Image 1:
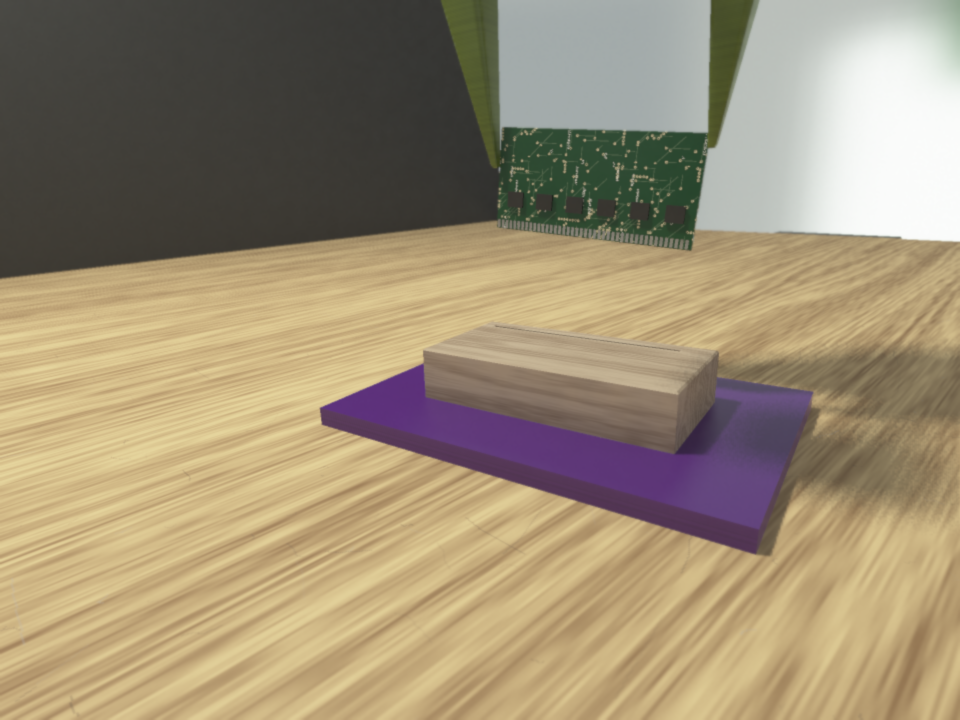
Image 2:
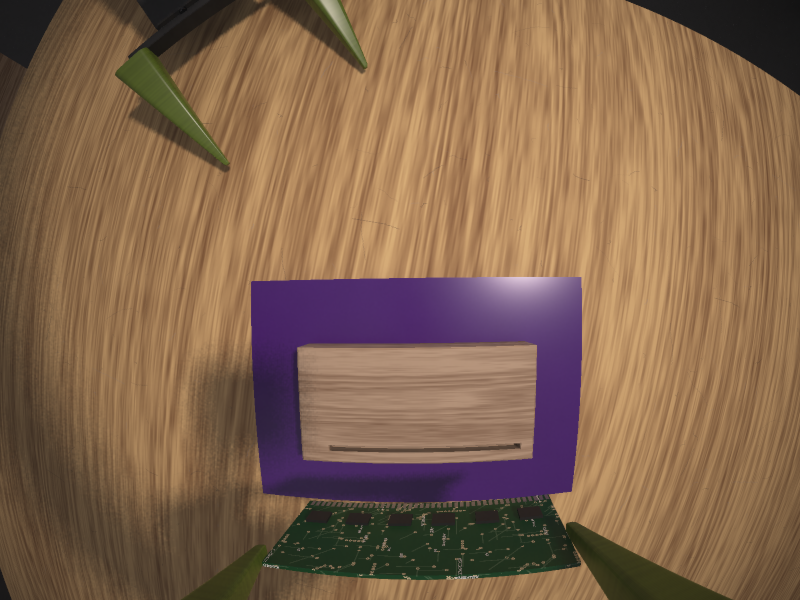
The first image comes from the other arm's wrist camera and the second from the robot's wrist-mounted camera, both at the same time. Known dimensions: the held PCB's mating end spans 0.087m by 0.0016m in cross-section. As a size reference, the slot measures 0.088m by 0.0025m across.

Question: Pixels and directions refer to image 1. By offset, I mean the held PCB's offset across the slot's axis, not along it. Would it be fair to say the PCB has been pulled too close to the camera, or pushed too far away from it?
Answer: pushed

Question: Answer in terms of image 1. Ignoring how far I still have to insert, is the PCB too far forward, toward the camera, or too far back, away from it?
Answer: It's too far back.

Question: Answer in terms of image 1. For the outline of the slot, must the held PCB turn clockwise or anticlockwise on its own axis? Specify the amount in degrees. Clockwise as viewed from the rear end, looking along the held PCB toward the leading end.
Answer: 3 degrees clockwise

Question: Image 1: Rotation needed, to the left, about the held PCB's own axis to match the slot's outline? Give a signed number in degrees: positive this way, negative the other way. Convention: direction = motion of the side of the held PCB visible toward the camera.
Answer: 3

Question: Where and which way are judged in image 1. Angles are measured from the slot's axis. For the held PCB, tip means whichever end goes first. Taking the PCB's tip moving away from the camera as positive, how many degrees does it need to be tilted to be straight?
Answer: -2°

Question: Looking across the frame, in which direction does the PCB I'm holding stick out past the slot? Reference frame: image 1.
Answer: To the right.

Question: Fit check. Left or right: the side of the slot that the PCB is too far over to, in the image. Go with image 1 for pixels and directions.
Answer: Right

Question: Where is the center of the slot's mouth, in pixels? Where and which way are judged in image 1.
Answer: (579, 336)

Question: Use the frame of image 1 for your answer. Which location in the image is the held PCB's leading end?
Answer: (586, 238)

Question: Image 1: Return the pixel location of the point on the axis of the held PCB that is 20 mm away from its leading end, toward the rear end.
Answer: (591, 189)

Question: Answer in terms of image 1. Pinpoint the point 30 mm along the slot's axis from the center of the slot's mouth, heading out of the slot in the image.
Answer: (580, 269)

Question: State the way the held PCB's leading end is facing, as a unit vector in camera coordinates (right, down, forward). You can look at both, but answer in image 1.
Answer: [-0.03, 0.94, 0.35]

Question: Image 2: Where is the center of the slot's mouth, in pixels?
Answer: (425, 450)

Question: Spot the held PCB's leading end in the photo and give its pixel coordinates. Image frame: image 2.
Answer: (426, 504)

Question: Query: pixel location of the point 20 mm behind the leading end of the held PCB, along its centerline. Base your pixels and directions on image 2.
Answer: (422, 533)

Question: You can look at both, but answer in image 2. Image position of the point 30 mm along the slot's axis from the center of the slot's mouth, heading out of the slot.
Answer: (426, 477)

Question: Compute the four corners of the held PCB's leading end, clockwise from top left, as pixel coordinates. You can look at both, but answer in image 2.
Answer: (315, 500), (542, 494), (542, 498), (316, 504)

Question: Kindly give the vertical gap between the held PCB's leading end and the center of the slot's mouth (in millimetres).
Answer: 42

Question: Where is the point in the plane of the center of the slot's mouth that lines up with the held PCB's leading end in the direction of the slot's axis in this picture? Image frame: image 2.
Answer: (424, 461)

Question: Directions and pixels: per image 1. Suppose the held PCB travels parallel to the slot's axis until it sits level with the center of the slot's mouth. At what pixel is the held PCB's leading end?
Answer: (584, 333)
